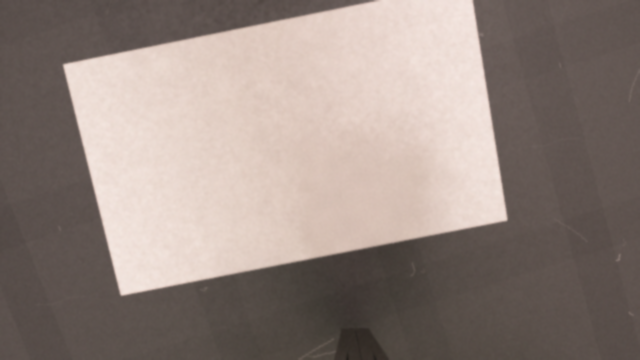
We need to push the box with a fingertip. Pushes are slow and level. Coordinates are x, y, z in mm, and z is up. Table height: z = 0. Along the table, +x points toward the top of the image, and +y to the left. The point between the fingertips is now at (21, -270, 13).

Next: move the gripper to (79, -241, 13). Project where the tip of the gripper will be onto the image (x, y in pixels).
(255, 159)

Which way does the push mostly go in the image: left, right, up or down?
up

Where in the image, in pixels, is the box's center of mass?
(292, 141)

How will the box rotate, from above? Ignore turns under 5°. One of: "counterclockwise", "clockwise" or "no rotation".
clockwise

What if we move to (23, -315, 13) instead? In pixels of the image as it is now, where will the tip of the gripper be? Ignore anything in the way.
(504, 346)

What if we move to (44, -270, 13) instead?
(355, 277)
